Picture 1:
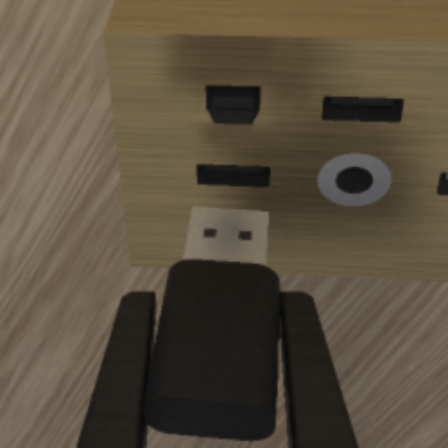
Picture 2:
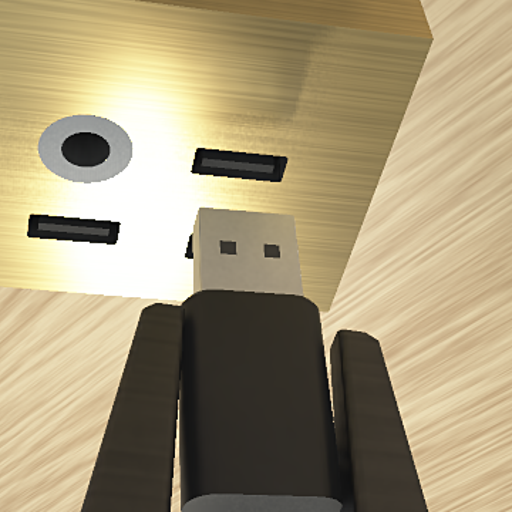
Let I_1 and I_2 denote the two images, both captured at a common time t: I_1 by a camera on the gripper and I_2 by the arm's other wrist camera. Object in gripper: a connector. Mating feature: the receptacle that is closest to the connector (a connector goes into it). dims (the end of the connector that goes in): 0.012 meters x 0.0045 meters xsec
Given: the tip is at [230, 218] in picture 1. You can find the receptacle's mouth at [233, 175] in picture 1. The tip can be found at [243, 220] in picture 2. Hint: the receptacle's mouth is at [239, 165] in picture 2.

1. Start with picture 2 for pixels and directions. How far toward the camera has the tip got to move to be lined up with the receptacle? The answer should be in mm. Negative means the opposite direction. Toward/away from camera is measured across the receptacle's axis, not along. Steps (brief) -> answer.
Picture 2: tip at [243, 220], receptacle at [239, 165]
Picture 1: tip at [230, 218], receptacle at [233, 175]
Let g be the gap along the axis, d the offset away from picture 2's camera, and s the offset to the right in picture 2
s ≈ 0.0 mm
In picture 2 it looks 6.7 mm out along the axis: 0.71 g + 0.7 d = 6.7
In picture 1 it looks 6.6 mm out along the axis: 0.7 g - 0.68 d + 0.21 s = 6.6
Solving: g = 9.4 mm, d = 0.0 mm
=> 0.0

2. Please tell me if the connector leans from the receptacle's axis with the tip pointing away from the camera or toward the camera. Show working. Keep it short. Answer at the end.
If it were straight, the connector would be seen about 49° from end-on
It's seen about 54° from end-on
Its tail end leans 54 - 49 = 5° away from the camera, so its tip points toward the camera
=> Toward

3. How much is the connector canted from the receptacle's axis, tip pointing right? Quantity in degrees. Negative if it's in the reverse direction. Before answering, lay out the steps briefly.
Tip at [243, 220]
30 mm back along its center line: [260, 471]
If it were straight, that would be at [259, 458]
The difference has a component of 0.1 px right
At about 10.16 px/mm, that's 0.1 / 10.16 = 0.0 mm
Its tail end leans asin(0.0 / 30) = 0° that way
=> 0

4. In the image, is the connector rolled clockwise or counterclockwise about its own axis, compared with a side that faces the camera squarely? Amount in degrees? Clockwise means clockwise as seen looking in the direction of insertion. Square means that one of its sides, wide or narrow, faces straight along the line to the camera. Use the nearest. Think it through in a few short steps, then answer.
Across its tip, its midline runs from [195, 216] to [290, 224]
Square to the camera, that would run from [194, 224] to [291, 217]
So it's rolled about 15° clockwise
=> 15° clockwise

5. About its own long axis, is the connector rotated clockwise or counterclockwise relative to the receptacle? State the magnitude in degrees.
1° clockwise

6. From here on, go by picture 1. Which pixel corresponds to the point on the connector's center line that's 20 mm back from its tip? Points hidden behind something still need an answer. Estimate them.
[219, 323]

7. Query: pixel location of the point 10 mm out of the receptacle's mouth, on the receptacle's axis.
[230, 221]

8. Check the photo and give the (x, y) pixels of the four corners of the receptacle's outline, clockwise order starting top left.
[196, 163], [270, 166], [269, 187], [197, 184]

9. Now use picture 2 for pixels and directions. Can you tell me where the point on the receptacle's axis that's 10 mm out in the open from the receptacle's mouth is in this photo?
[243, 224]

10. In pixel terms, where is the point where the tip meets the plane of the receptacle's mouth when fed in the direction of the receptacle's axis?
[239, 165]

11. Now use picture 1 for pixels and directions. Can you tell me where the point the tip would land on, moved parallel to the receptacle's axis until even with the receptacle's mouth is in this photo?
[233, 175]
